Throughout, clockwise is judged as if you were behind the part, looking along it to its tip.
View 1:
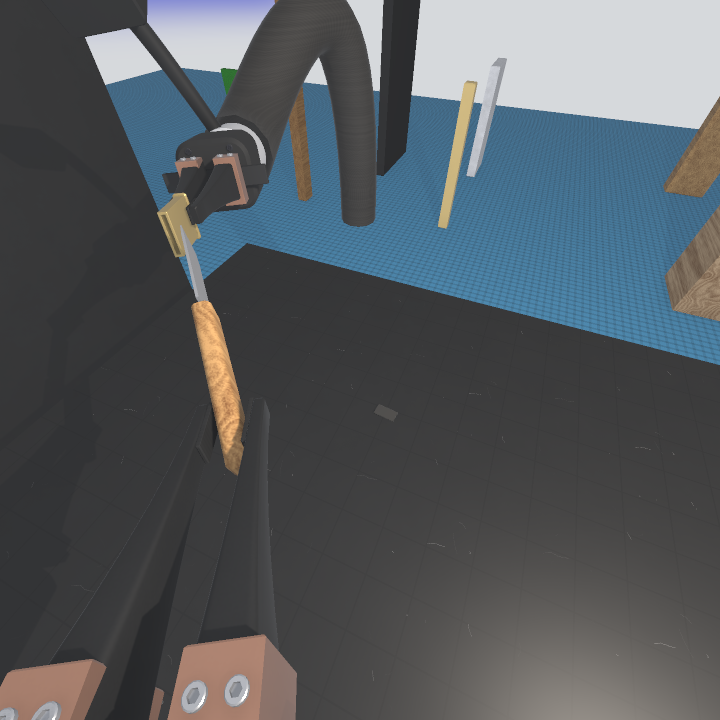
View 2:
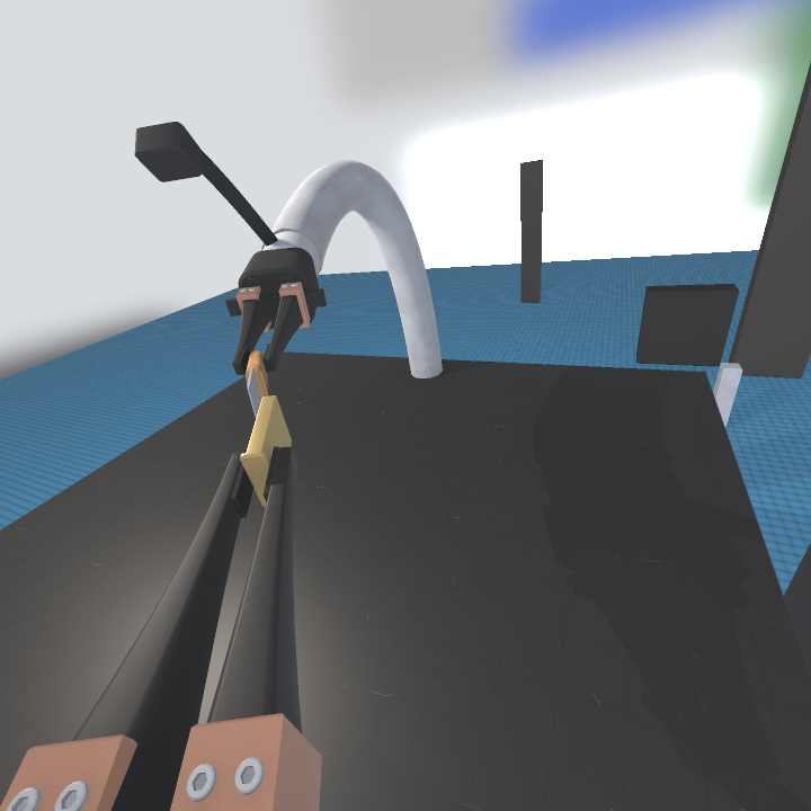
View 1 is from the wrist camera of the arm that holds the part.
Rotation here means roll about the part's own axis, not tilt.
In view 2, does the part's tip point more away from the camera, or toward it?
toward

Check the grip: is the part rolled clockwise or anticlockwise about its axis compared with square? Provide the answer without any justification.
clockwise

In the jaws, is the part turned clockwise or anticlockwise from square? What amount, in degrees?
3.0° clockwise

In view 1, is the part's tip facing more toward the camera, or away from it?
away
